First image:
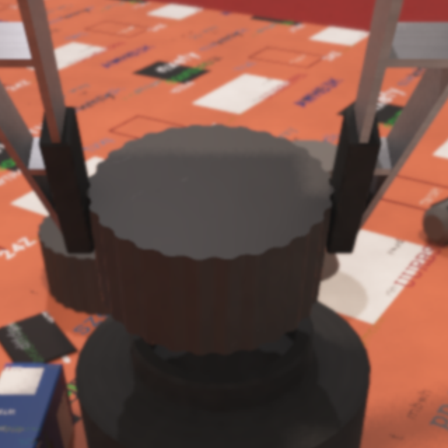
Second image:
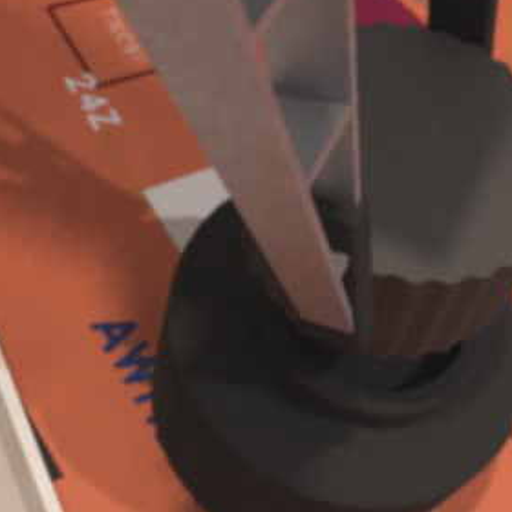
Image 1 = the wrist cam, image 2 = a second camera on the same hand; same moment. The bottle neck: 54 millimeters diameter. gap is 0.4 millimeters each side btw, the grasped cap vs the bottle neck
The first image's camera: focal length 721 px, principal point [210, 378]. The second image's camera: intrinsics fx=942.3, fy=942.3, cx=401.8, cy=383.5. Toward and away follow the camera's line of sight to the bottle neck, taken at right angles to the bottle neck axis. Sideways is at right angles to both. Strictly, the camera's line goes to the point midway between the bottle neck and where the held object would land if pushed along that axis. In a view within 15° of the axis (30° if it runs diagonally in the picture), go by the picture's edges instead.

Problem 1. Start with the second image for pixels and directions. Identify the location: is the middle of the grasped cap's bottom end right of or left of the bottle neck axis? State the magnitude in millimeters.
left, 6 mm
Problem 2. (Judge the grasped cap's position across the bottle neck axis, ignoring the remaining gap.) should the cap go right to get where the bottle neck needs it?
yes
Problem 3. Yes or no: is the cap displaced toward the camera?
No
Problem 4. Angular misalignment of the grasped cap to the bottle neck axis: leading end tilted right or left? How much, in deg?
right, 6.2°
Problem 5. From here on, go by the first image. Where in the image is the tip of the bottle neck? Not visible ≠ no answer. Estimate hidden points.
[221, 325]
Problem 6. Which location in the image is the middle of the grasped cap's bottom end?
[210, 277]
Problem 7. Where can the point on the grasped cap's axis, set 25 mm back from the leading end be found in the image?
[210, 196]
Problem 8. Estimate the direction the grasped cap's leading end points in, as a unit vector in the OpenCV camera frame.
[0.00, 0.68, 0.73]
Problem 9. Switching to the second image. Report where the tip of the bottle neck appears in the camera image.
[376, 301]
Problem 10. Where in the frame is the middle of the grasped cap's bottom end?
[384, 232]
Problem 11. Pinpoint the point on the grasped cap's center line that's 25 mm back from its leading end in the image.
[410, 156]
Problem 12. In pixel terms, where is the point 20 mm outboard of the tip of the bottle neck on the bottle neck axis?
[404, 256]
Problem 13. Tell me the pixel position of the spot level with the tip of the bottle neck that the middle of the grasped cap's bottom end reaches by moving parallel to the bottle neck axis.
[356, 280]
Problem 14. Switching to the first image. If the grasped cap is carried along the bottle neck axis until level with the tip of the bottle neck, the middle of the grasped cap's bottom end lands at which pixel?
[212, 338]
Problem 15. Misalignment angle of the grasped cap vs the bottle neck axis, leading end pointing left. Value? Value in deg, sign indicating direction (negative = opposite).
1.6
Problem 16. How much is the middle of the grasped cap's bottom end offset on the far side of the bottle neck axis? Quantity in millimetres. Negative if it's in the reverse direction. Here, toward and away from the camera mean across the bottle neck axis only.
-6
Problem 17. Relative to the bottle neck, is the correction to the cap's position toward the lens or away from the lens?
Away from the lens
